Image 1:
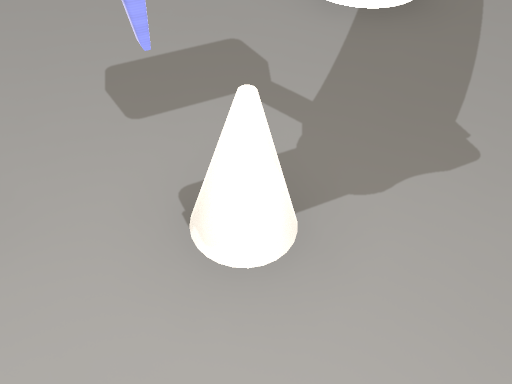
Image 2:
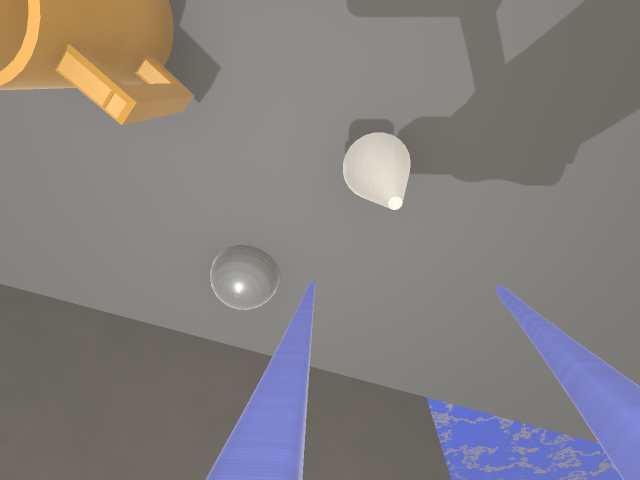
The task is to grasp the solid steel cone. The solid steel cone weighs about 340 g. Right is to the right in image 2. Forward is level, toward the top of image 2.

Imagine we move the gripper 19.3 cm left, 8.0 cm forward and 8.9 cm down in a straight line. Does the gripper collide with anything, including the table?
Yes.
